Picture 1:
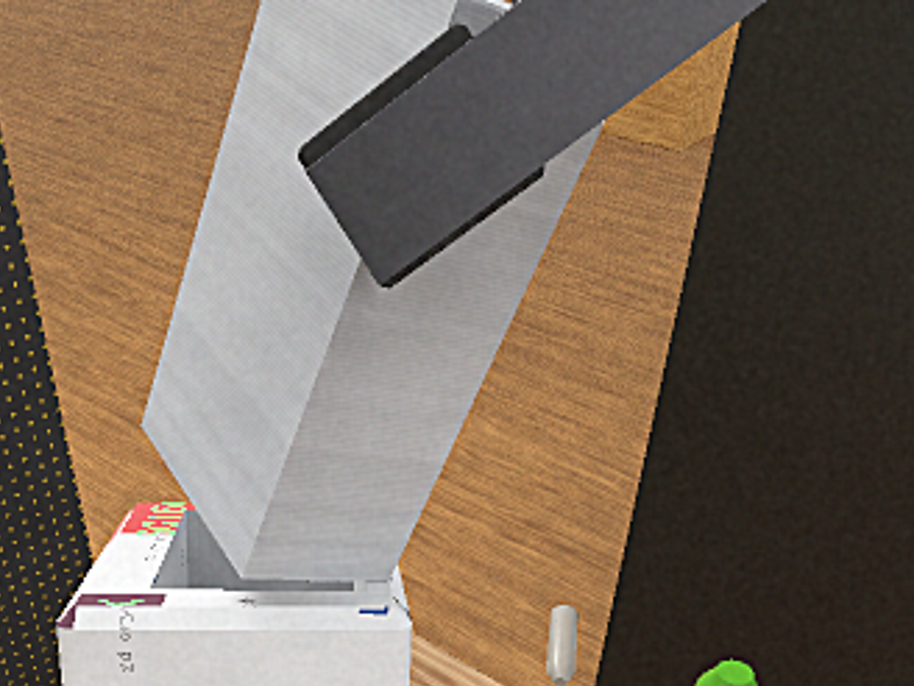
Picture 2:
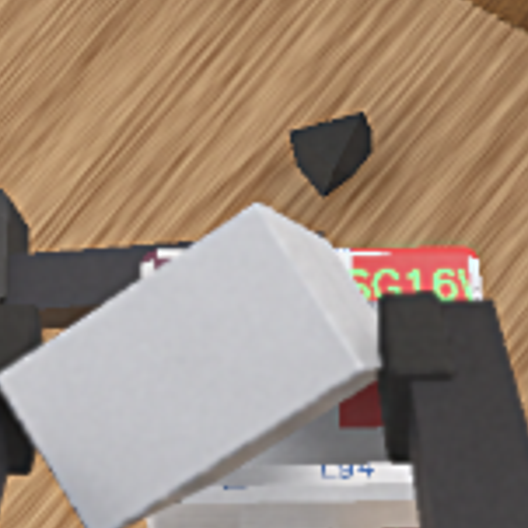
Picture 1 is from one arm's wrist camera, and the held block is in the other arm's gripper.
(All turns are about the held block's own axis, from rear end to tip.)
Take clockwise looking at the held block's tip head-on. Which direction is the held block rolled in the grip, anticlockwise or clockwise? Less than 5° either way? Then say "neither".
Clockwise

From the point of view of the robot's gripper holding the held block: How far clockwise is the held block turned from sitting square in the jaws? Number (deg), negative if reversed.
-31

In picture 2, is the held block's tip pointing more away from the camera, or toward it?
Away

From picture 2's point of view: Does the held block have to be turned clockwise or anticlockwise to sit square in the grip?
Clockwise
